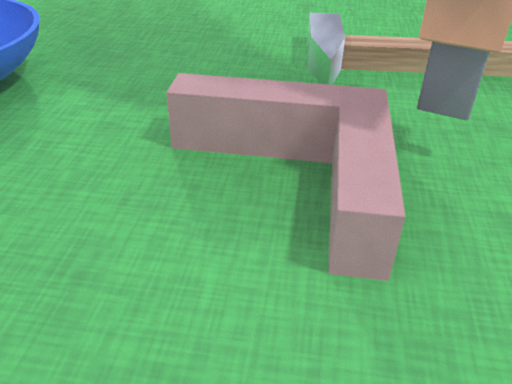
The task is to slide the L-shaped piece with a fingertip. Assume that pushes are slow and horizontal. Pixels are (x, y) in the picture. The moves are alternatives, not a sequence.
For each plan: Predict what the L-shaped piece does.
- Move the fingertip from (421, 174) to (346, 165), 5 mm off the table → It slides along with almost no turn.
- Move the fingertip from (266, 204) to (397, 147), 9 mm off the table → It slides, and turns counterclockwise by about 45° (seen from above).
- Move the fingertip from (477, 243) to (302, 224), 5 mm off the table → It slides, and turns clockwise by about 35° (seen from above).
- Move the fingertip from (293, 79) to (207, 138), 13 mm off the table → It slides, and turns counterclockwise by about 30° (seen from above).
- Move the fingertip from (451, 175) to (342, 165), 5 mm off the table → It slides along with almost no turn.
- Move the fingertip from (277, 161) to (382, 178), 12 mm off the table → It slides, and turns counterclockwise by about 15° (seen from above).
